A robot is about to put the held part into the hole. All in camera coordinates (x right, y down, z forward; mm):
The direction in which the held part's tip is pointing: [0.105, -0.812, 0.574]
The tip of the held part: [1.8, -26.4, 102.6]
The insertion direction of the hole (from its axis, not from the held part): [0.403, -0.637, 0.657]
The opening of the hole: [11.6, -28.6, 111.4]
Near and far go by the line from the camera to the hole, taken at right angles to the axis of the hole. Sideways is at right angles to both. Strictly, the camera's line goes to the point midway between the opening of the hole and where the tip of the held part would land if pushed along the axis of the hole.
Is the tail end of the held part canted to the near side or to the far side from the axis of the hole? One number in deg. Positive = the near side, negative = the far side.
0

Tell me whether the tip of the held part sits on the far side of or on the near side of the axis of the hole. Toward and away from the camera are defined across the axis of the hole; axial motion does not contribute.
Near side

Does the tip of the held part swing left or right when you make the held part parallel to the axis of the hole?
Right

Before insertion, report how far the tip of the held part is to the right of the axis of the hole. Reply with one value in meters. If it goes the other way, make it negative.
-0.0073
